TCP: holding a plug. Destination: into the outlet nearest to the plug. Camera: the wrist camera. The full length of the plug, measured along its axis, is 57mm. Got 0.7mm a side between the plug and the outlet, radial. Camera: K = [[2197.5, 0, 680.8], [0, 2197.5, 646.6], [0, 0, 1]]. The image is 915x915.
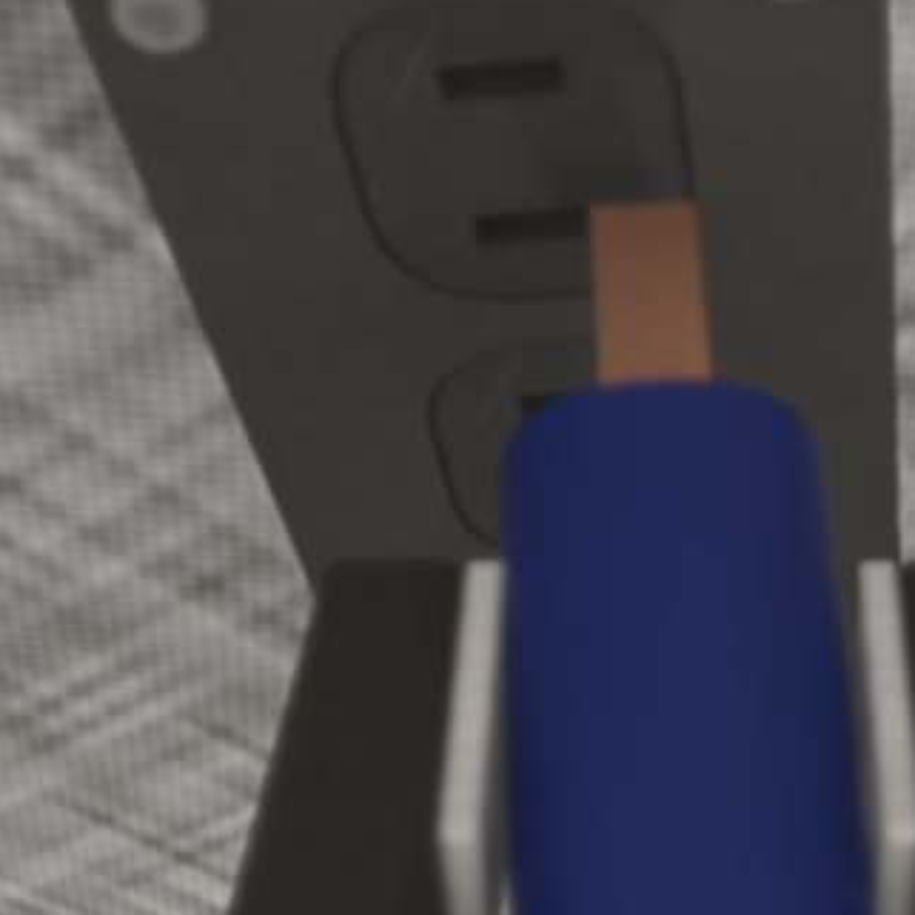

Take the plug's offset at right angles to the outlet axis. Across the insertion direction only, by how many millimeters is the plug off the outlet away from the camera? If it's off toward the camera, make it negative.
+4.4 mm
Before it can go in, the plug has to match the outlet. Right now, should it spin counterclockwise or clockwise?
counterclockwise
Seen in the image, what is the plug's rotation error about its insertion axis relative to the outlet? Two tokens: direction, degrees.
clockwise 6
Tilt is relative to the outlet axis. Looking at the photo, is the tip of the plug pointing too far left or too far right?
It's pointing too far left.
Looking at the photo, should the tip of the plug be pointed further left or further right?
It should be pointed further right.
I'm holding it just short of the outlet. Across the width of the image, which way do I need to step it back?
To the left.
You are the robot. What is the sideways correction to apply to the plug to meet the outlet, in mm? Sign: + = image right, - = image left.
-7.9 mm
